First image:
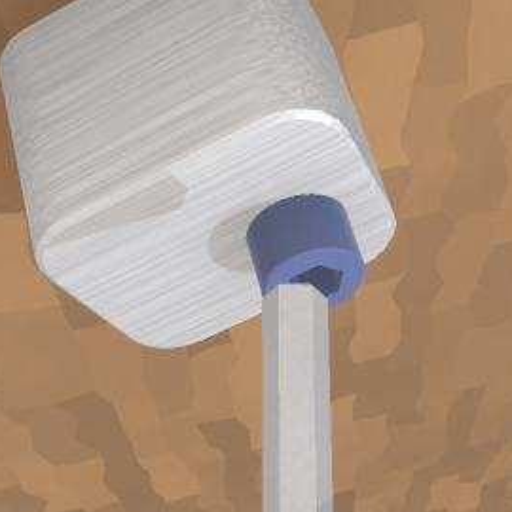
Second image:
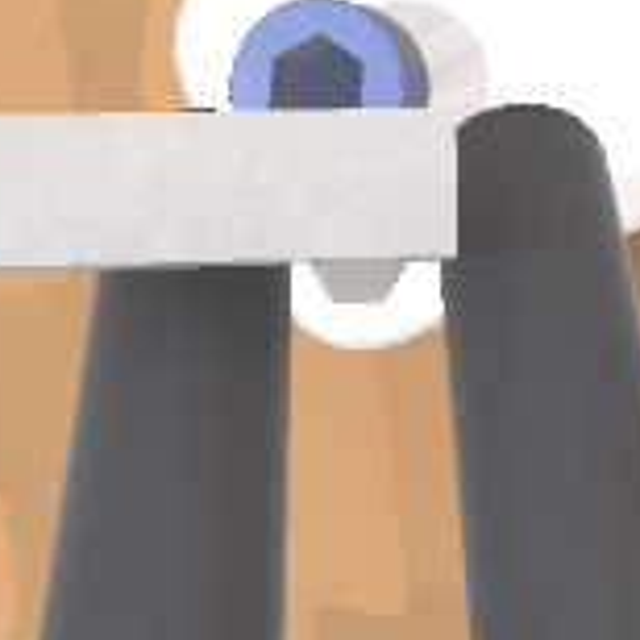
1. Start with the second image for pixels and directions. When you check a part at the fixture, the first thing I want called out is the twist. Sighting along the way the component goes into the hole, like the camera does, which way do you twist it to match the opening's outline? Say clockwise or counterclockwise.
counterclockwise
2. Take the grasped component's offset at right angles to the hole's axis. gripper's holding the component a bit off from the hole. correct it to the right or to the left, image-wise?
to the left
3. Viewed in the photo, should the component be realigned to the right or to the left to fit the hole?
Left
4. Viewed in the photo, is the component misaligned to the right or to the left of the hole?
Right
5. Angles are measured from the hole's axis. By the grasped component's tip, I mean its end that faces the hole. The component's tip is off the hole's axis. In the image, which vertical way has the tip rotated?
Down
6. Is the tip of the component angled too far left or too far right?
Too far left
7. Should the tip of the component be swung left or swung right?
It should be swung right.
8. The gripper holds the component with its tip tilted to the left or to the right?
The tip is tilted to the left.
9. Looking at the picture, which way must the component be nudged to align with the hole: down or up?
Up
